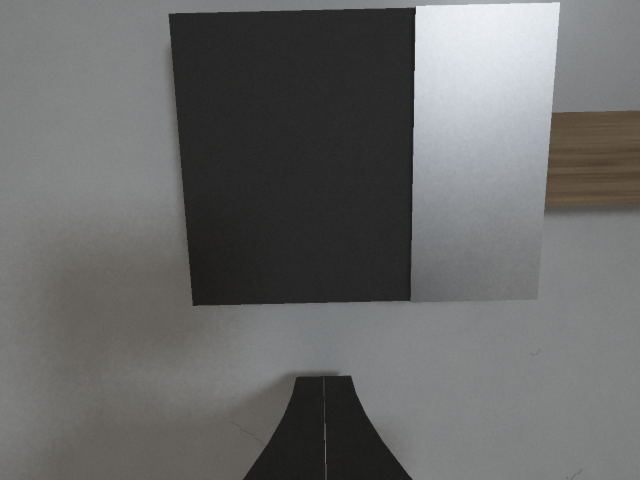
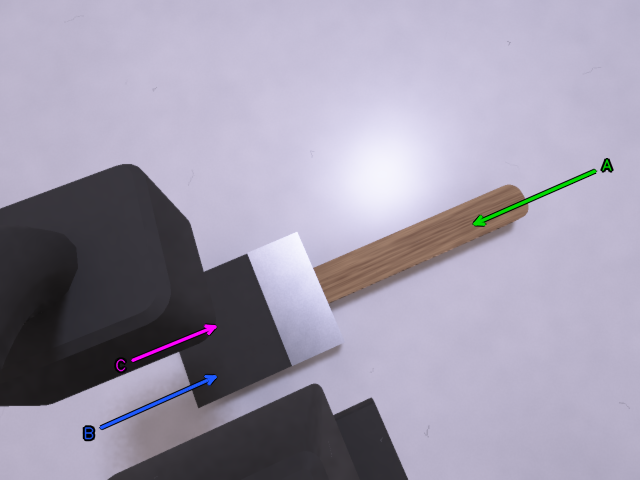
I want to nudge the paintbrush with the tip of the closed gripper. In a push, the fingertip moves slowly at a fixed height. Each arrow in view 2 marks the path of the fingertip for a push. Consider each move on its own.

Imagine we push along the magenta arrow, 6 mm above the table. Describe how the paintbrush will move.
It slides along with almost no turn.

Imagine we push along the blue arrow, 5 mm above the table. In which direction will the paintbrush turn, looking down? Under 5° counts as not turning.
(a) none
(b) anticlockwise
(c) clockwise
a
